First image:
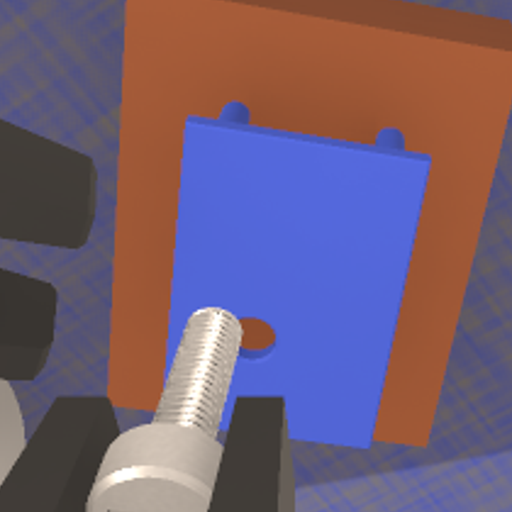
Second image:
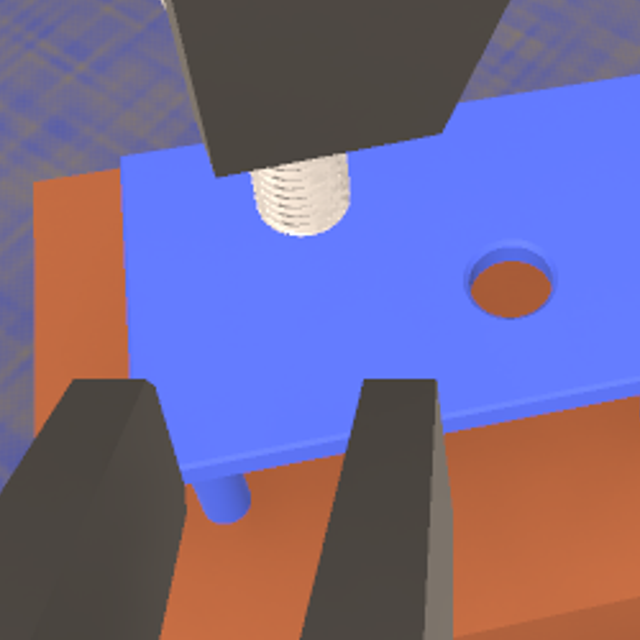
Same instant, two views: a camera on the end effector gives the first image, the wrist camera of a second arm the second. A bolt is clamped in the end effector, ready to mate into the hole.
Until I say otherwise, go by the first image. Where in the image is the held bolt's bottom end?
[214, 329]
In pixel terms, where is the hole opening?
[250, 340]
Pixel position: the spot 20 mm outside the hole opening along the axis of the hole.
[234, 414]
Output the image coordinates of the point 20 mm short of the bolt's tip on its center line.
[185, 425]
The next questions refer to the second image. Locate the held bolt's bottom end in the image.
[304, 199]
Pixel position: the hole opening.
[510, 278]
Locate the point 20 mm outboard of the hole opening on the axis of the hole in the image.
[506, 160]
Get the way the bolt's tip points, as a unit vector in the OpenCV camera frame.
[-0.08, 0.60, 0.80]
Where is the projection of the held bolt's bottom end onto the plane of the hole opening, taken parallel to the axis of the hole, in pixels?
[337, 343]
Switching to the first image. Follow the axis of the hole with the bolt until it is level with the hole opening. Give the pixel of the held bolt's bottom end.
[238, 245]
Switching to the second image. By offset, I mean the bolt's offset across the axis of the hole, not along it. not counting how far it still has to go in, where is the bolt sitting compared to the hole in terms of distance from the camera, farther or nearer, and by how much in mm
nearer, 4.7 mm
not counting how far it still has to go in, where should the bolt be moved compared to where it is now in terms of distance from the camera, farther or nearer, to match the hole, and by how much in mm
farther, 4.7 mm
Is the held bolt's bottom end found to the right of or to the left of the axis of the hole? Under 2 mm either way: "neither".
left
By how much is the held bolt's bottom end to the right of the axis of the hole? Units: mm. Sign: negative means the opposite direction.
-17.8
